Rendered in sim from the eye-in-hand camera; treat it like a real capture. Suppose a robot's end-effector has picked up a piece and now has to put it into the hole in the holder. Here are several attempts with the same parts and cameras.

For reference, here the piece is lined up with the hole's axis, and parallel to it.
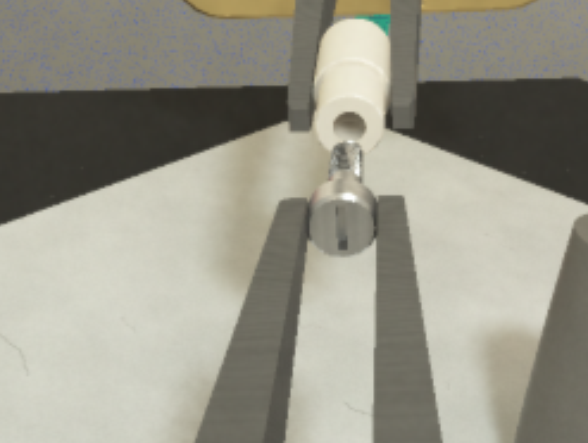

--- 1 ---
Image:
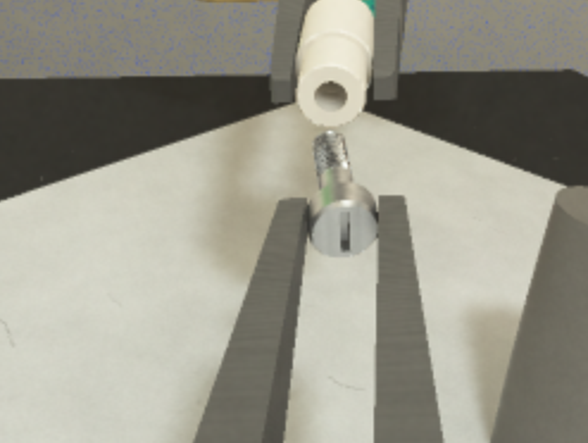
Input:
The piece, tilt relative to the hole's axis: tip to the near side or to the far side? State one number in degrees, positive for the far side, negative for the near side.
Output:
-7

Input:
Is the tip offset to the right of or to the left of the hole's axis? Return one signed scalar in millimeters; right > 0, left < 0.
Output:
0.7
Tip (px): (328, 143)

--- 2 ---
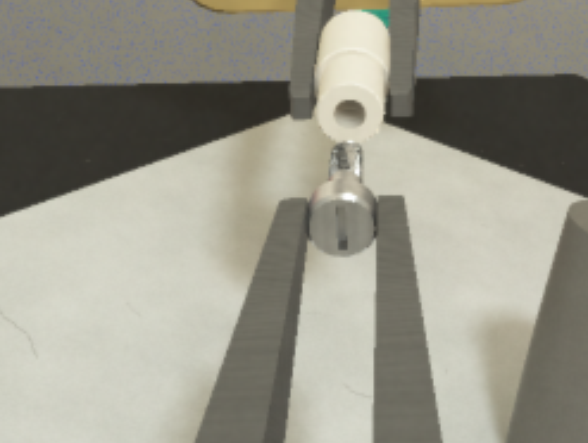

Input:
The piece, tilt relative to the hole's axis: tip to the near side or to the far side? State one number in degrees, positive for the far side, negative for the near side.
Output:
0

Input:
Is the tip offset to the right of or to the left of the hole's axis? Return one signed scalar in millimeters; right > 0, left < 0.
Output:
0.1
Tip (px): (347, 154)

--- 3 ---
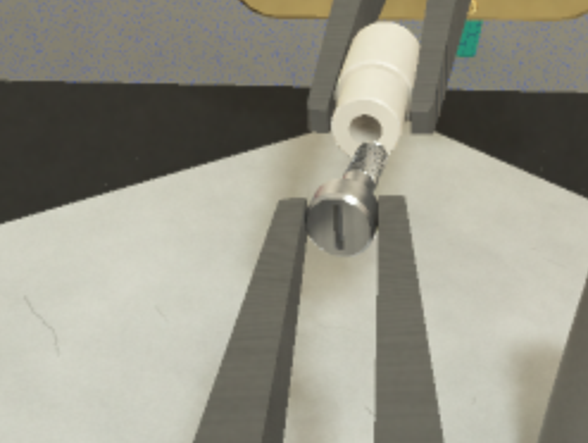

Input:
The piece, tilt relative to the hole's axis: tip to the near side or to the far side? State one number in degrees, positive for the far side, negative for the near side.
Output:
-2

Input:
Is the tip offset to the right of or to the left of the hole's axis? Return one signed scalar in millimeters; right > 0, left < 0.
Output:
2.3
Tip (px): (372, 154)
